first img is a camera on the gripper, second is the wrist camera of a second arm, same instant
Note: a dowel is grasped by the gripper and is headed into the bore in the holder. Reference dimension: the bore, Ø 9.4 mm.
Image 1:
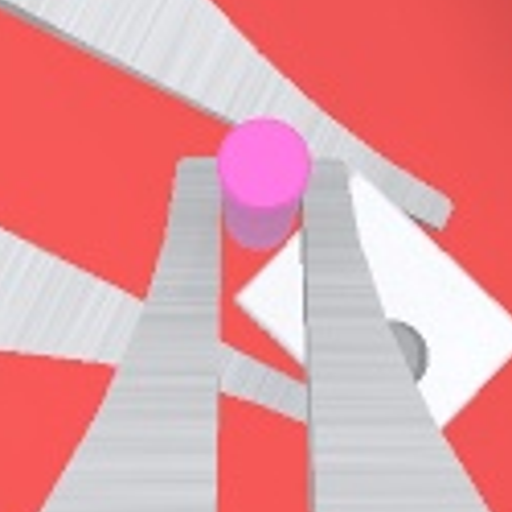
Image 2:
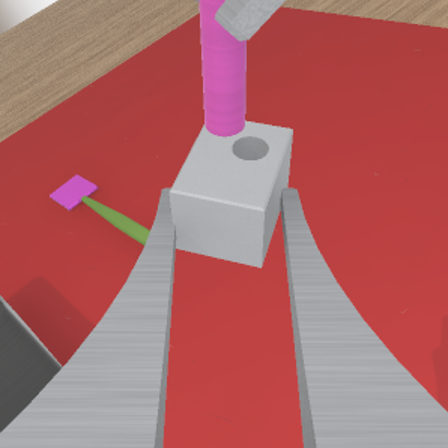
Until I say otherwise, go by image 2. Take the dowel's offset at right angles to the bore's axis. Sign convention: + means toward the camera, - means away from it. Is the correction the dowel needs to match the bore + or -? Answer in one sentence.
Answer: The correction is -.
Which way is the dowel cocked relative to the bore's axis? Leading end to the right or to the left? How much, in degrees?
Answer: 0 deg
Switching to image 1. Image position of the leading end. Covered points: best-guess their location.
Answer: (259, 216)
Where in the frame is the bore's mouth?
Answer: (392, 356)
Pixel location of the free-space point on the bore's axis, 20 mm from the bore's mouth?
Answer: (408, 357)
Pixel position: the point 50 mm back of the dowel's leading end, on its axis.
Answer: (264, 164)
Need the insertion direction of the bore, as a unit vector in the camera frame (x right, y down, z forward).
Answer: [0.00, 0.07, 1.00]
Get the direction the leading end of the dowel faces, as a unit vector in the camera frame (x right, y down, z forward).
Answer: [0.00, 0.07, 1.00]
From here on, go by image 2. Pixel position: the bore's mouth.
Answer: (250, 148)
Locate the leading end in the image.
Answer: (225, 125)
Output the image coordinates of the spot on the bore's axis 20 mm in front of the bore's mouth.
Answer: (252, 81)
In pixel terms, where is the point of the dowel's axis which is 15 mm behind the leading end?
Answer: (224, 57)
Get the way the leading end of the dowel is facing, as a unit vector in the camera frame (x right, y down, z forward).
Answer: [0.02, 0.69, 0.73]
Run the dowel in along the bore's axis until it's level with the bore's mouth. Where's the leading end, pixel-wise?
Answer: (226, 214)
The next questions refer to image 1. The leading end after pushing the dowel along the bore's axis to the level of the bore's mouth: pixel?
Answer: (257, 232)
